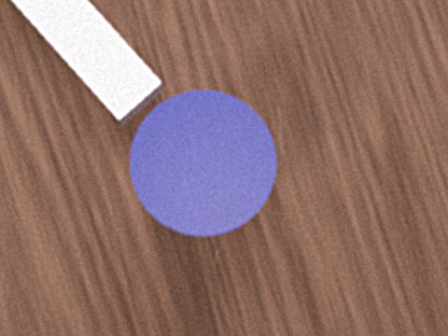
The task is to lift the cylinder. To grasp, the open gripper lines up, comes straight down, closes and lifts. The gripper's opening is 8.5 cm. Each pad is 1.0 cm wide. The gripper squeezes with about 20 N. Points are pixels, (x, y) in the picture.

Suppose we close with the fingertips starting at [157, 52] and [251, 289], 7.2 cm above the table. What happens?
It's held firmly, and lifts cleanly.
